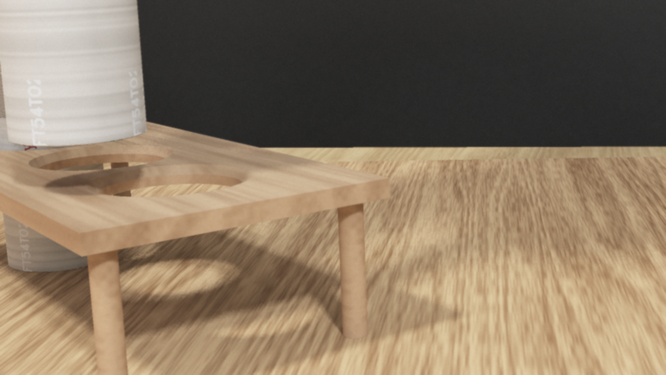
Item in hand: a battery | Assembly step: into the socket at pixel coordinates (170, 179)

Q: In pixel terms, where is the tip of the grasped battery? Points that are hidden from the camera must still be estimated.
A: (78, 135)

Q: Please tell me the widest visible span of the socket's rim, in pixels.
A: 146

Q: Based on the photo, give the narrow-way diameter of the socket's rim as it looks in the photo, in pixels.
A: 27

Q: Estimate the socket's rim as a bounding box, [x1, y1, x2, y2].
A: [96, 165, 242, 194]

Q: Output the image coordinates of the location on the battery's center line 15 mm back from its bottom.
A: (71, 57)

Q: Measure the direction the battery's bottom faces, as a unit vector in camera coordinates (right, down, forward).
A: [0.04, 0.98, 0.21]

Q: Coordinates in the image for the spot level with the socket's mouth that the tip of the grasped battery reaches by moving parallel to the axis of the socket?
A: (83, 185)

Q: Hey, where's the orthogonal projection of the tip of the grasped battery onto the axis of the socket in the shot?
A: (166, 130)

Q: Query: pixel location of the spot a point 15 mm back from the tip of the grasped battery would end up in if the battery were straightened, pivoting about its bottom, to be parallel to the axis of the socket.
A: (71, 57)

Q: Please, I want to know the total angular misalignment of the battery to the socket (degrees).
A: 0.5
